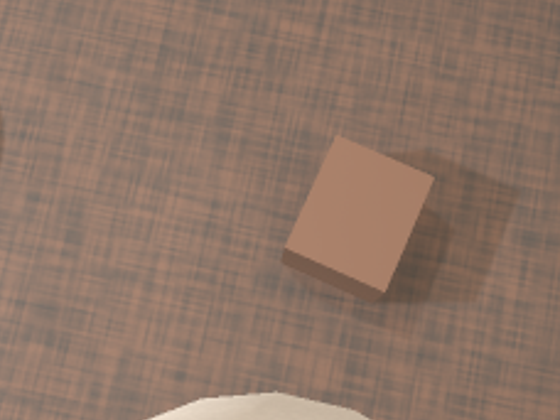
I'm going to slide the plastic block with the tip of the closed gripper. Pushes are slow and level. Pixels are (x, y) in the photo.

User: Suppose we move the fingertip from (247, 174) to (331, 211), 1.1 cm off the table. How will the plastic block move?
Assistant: It slides along with almost no turn.
